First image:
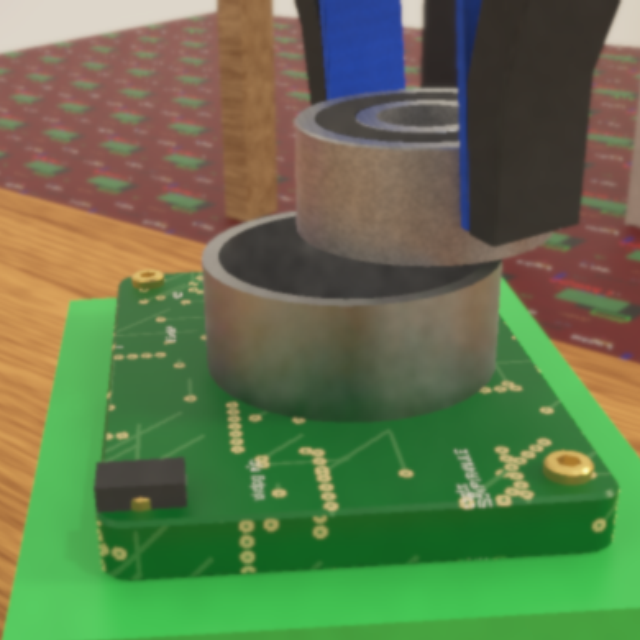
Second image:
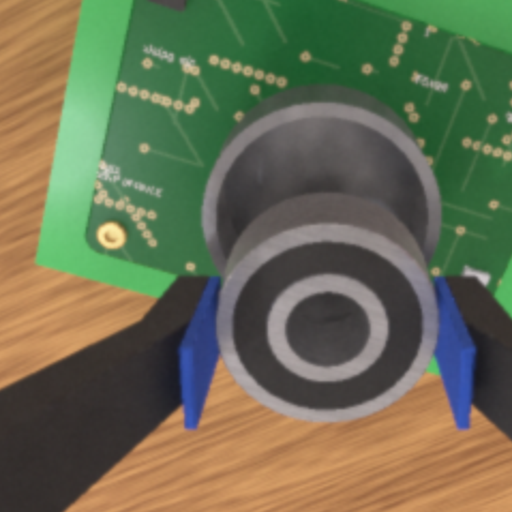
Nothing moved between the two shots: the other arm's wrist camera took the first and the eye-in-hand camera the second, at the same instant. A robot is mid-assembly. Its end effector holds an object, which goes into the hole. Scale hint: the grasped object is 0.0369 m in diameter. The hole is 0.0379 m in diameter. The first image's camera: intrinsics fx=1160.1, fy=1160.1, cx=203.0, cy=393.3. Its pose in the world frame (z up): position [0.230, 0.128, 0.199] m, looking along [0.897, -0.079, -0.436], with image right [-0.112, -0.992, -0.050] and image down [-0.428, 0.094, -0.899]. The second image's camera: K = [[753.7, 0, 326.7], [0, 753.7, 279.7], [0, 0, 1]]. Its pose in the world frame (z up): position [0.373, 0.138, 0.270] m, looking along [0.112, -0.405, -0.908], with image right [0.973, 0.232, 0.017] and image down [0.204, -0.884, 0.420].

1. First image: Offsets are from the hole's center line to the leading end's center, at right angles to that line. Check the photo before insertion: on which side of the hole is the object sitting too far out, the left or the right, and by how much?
The right, 10.3 mm
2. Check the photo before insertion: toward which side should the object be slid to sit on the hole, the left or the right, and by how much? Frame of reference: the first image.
The left, 10.3 mm
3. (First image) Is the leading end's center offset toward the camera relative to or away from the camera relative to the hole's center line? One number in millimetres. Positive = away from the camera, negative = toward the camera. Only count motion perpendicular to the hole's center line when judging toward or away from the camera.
6.3
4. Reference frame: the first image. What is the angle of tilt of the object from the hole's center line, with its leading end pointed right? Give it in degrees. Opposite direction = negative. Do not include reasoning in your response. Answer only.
0
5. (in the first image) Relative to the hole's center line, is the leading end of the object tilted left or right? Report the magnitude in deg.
0°
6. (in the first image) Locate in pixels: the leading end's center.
(423, 223)
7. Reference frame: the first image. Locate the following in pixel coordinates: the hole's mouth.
(349, 250)
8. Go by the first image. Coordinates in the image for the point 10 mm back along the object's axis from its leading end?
(425, 155)
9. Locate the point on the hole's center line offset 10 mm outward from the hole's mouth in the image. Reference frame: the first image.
(350, 182)
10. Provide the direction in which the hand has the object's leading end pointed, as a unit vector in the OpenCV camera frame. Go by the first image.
[0.05, 0.90, 0.44]
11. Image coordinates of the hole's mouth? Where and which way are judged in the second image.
(322, 222)
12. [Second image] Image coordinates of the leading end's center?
(326, 288)
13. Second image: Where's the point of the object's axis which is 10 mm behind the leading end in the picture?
(327, 314)
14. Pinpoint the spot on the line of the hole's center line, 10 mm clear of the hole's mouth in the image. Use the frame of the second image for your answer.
(322, 243)
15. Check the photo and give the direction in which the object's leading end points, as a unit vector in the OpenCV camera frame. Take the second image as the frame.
[-0.02, -0.42, 0.91]
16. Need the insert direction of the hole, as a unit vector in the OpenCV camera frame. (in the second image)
[-0.02, -0.42, 0.91]
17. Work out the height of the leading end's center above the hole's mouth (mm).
2.0
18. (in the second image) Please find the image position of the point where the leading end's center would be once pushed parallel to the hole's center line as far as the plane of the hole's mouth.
(326, 284)
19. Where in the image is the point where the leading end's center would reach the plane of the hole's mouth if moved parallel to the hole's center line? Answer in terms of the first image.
(422, 236)
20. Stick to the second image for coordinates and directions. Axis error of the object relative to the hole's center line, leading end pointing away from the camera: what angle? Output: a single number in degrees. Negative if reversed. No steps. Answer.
0
